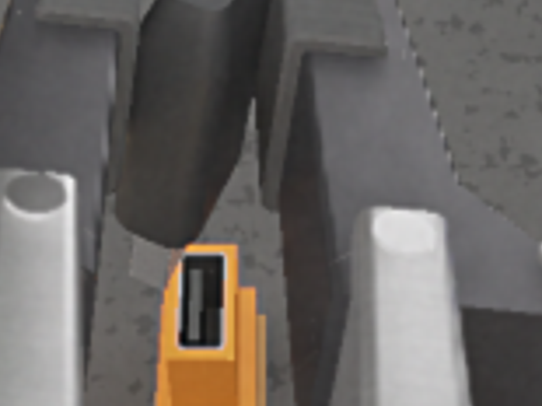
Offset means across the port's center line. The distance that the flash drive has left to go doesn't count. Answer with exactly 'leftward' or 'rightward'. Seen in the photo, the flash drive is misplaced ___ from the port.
leftward
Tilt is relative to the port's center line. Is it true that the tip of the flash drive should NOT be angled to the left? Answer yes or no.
yes
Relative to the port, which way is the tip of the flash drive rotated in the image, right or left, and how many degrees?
Left, 10 degrees
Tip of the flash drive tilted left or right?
Left
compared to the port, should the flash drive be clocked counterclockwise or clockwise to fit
counterclockwise
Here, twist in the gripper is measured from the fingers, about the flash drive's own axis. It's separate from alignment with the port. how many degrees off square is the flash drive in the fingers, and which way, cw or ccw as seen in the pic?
22° cw
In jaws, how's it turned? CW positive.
+22°
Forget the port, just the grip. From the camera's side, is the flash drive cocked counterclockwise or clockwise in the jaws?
clockwise
